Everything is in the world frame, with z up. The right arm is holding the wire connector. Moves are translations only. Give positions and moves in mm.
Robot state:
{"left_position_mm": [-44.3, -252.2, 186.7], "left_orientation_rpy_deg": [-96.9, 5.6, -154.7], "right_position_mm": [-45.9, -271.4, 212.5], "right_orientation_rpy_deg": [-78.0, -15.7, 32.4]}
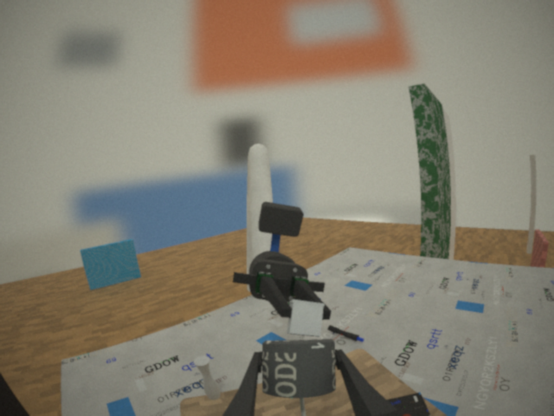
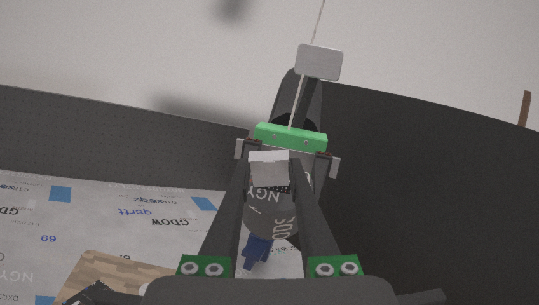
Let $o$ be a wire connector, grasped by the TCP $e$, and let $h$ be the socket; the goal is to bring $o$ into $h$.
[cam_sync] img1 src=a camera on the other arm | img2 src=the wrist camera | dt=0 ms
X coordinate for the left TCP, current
-44.3
